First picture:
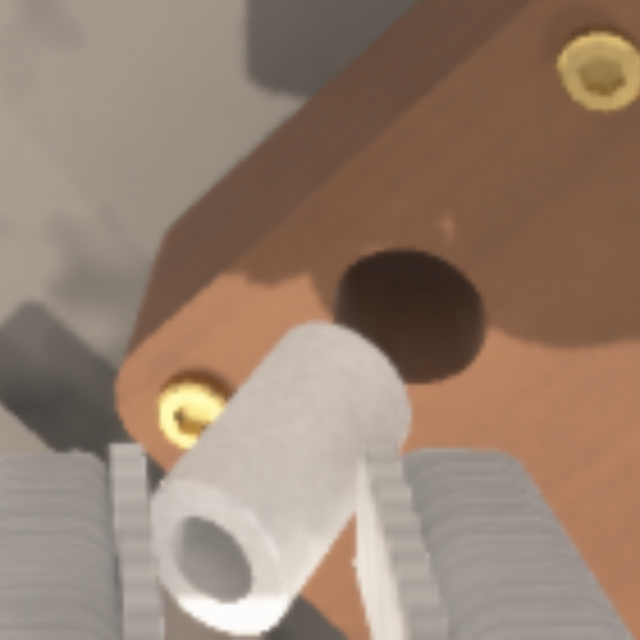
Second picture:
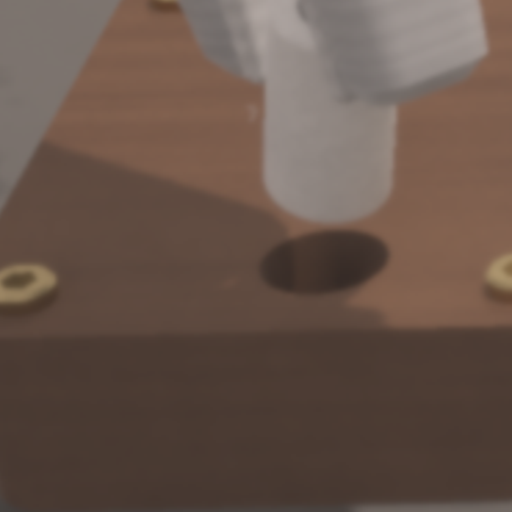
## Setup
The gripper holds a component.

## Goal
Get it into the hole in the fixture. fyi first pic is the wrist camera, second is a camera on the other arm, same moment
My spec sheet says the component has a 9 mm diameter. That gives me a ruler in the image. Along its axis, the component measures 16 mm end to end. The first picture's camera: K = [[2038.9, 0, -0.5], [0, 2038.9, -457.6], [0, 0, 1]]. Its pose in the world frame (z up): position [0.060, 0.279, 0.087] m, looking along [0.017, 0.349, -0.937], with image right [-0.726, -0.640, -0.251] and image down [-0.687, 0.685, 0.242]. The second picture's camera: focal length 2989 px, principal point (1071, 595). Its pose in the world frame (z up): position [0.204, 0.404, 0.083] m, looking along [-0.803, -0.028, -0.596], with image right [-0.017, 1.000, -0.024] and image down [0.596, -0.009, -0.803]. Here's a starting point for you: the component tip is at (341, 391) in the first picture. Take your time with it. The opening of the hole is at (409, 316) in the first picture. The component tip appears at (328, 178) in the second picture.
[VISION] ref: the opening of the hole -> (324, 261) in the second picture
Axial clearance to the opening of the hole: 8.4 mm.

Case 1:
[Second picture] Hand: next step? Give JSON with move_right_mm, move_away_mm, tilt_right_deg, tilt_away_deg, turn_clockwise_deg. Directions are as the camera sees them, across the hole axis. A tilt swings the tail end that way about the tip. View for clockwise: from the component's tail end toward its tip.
{"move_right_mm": -1.4, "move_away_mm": 3.2, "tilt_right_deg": -9, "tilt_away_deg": 18, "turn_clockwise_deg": 0}
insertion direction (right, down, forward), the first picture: [0.25, -0.24, 0.94]
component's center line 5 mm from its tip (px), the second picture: (330, 128)
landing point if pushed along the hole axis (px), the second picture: (347, 279)
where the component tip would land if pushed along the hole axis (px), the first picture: (353, 308)
